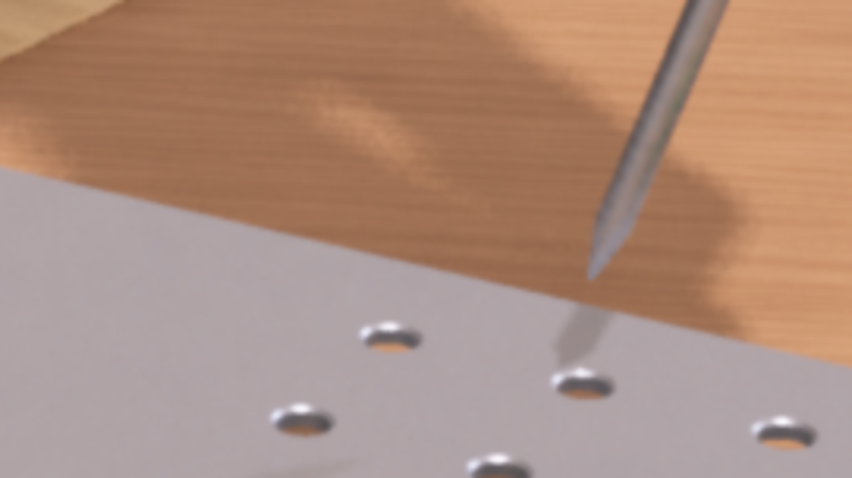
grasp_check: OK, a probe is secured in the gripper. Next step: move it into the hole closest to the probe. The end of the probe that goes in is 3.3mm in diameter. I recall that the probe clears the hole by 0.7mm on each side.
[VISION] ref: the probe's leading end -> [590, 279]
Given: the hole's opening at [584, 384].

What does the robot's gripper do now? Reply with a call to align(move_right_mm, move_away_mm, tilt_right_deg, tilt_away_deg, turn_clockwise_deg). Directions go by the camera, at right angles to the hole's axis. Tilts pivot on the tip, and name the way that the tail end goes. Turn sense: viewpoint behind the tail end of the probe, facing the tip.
align(0.1, 3.7, -18, -15, 0)
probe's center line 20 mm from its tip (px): [683, 58]
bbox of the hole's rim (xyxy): [556, 372, 612, 397]
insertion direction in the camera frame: [0.02, 0.91, 0.42]
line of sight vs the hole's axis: 63°
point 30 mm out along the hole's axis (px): [606, 60]
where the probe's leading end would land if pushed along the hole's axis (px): [581, 405]
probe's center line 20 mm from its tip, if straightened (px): [605, 58]
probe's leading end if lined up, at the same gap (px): [592, 259]
